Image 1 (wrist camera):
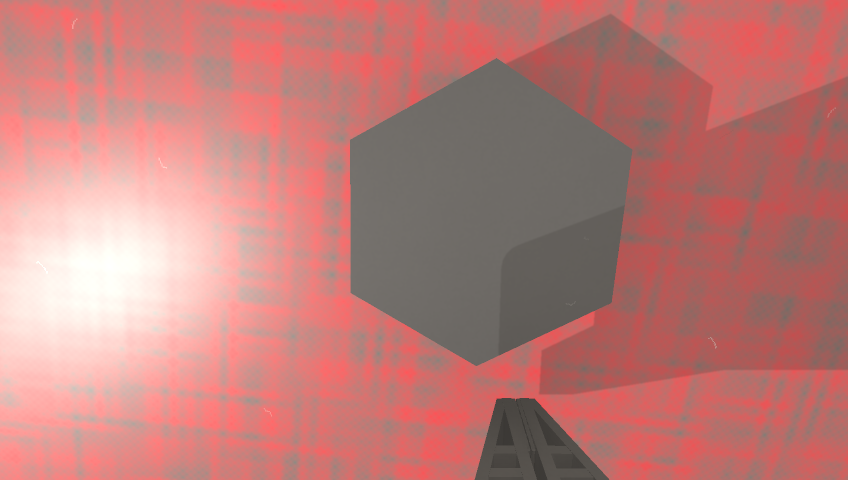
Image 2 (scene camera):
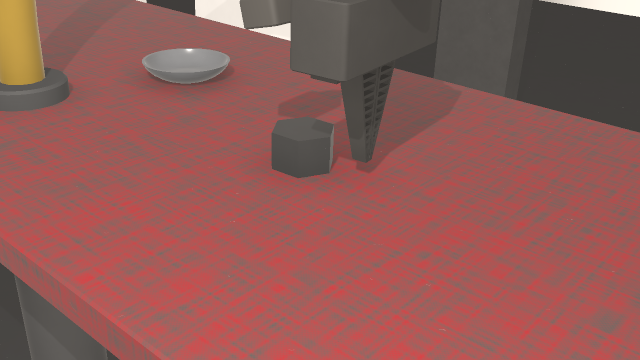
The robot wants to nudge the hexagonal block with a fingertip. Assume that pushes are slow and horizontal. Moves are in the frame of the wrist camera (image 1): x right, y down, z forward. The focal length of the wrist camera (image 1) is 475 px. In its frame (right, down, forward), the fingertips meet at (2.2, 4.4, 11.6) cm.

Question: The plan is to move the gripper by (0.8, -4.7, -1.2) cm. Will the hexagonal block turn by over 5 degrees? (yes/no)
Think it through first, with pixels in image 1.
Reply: The push goes from (514, 422) to (561, 229).
In image 1, it goes mostly up.
The center of mass is at (477, 208).
The push's line passes right of the center of mass.
Pushing up, right of the center of mass, turns it counterclockwise.
Answer: yes
